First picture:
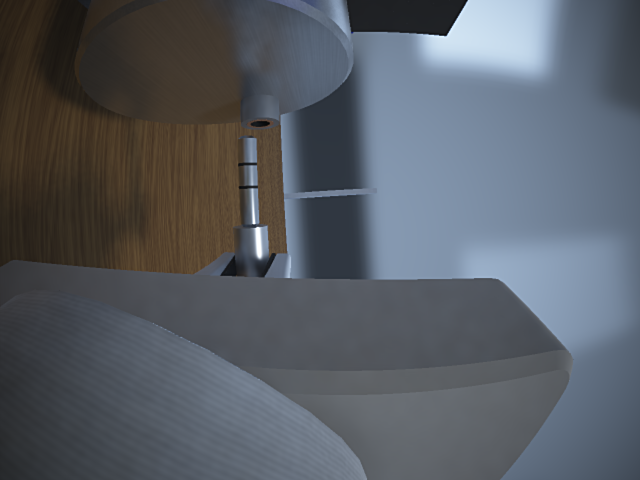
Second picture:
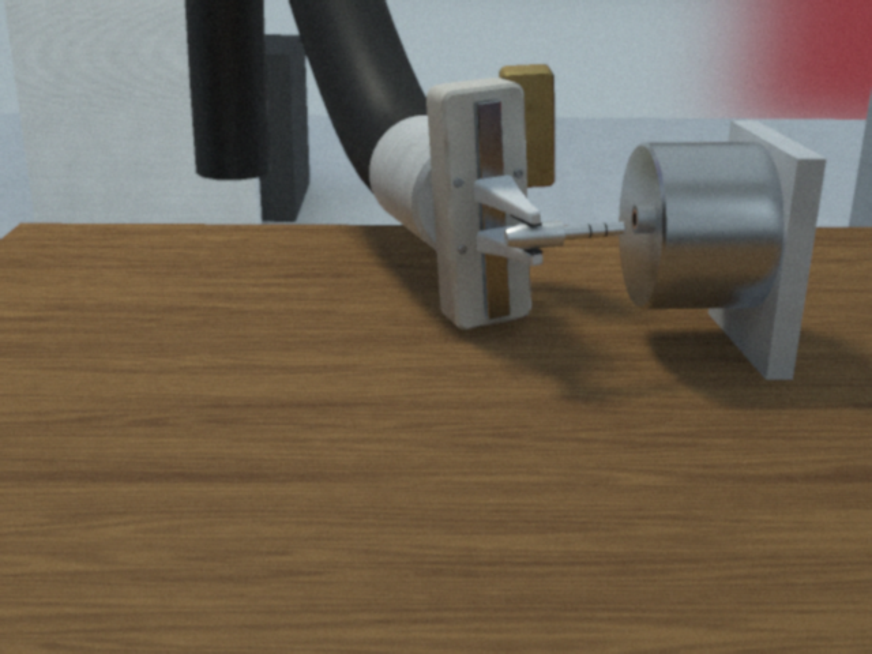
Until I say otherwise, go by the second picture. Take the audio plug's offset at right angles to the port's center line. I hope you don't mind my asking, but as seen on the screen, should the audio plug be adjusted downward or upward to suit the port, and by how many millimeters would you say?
Upward, 4.1 mm

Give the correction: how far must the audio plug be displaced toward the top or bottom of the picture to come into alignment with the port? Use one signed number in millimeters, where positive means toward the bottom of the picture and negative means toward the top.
-4.1 mm

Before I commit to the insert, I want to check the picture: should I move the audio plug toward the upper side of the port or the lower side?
Move it toward the upper side in the picture.

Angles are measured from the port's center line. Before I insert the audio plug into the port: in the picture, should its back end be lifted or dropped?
Lifted

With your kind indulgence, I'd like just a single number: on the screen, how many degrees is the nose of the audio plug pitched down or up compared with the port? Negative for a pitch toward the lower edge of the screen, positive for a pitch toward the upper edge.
+4°

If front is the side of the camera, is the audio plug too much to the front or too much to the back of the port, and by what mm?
Too much to the back, 2.0 mm.

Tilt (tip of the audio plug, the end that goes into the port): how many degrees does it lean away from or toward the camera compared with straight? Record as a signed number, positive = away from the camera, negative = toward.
5°

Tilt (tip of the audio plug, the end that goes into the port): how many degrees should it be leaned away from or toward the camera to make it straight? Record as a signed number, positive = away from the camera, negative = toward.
-5°
